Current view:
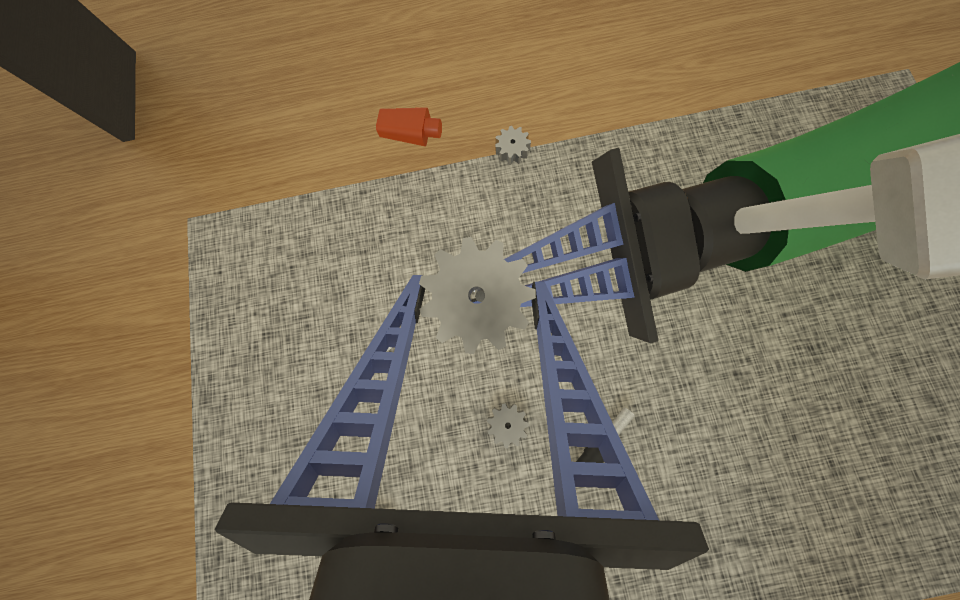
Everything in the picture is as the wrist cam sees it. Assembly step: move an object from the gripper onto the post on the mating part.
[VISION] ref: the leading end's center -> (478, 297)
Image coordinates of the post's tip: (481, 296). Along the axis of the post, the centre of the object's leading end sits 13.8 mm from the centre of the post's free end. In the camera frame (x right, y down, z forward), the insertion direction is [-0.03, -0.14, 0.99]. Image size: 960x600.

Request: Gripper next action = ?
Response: Tilt the object's rear end 3° right and 10° down in the image, pivoting on its leading end. Move the object 0.002 m right and 0.001 m down in the image. Then guide it straight on.
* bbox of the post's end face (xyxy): [475, 290, 487, 302]
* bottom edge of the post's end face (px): (481, 302)
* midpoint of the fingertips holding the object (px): (478, 284)
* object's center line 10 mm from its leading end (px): (477, 295)
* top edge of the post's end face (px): (481, 290)
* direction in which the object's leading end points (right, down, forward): [0.02, 0.04, 1.00]
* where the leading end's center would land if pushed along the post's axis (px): (477, 293)
